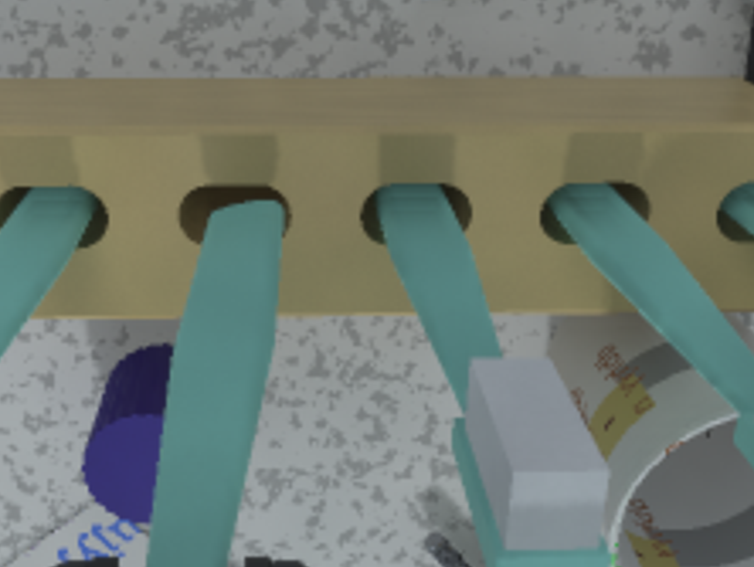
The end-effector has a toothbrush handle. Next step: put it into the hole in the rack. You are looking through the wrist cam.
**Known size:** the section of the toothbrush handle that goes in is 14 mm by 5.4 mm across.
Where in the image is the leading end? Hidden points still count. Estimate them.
[247, 210]

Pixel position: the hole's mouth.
[234, 216]

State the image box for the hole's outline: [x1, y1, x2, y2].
[178, 184, 290, 247]

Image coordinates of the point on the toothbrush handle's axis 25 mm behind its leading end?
[238, 264]

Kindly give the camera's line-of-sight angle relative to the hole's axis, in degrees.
21

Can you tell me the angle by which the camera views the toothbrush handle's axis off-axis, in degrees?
21

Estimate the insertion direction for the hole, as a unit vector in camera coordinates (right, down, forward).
[-0.04, -0.38, 0.92]

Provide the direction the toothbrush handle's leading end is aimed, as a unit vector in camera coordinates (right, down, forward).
[-0.01, -0.39, 0.92]

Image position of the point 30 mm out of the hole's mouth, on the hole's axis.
[227, 284]

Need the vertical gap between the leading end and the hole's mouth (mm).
0.5

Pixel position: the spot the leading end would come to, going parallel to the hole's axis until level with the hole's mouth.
[247, 209]

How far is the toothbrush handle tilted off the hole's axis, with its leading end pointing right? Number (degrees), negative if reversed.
2

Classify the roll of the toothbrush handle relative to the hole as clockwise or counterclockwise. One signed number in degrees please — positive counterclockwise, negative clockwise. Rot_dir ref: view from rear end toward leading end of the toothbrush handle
12

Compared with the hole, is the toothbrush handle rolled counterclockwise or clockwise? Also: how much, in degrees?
12° counterclockwise
